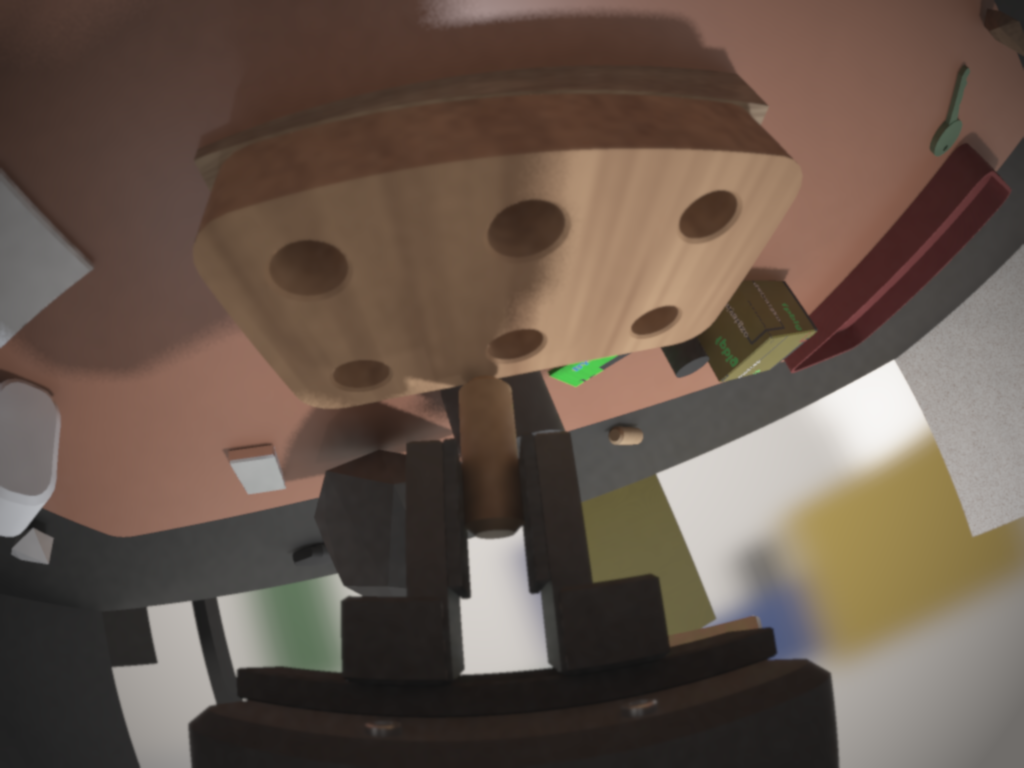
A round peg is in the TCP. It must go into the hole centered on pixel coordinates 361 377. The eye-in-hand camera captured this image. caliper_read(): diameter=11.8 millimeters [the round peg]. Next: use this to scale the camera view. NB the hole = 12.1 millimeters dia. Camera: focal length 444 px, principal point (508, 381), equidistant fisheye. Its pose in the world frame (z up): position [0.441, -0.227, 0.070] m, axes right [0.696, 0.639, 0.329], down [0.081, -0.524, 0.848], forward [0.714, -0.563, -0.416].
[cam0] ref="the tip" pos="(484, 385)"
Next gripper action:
Swing the round peg's back end 9° right and 5° to the far side, pivoting on its tip. Move the round peg 26.2 mm left and 9.0 mm to the near side. Then push it straight in.
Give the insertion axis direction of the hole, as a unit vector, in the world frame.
[0.08, 0.07, -0.99]
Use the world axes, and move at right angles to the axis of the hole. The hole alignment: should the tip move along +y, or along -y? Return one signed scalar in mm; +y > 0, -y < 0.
-8.6
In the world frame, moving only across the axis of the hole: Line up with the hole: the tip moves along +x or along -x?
-x
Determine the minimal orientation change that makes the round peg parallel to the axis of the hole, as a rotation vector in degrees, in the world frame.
[-1, 10, 1]
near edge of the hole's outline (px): (355, 362)
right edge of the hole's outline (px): (389, 372)
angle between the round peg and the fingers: 0°
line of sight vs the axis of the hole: 61°
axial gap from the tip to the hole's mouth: 2.2 mm
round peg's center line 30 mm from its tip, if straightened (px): (515, 514)
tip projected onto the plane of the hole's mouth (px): (482, 376)
